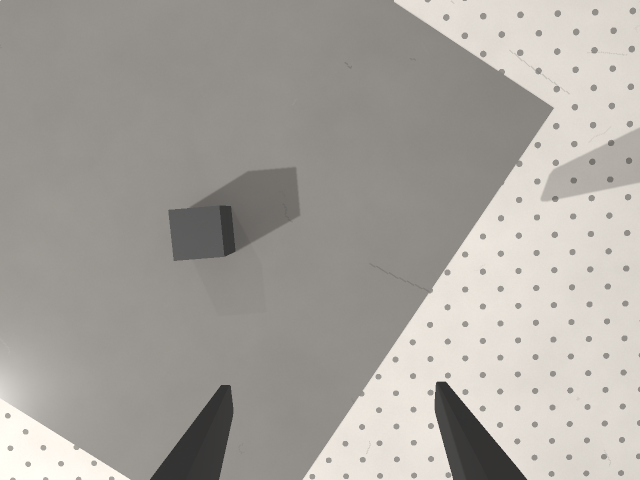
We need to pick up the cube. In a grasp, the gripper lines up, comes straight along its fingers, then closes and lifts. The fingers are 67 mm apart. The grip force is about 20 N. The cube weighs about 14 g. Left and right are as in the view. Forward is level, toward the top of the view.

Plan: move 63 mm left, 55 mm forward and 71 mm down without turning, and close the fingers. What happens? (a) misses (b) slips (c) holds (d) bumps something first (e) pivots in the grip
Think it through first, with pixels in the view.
Open fingertips: [135, 224] and [271, 220]
Their height above the table: 19 mm
Way in: clear.
The fingers overlap it by 7 mm from their tips.
Width at the pads: 24 mm
Once gripped, the pads press on it head-on.
Weight: about 14 g
Center of mass: [203, 232]
The pads can hold that.
Answer: c

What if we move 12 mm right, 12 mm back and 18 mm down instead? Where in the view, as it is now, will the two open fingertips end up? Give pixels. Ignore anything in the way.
[275, 407] and [455, 404]

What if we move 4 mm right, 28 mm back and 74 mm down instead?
[272, 386] and [404, 384]
